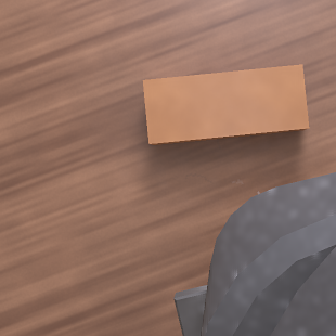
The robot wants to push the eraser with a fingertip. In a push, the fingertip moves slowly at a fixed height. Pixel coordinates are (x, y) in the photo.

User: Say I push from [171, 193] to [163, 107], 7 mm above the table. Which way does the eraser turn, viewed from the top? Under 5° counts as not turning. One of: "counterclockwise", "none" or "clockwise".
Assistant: clockwise
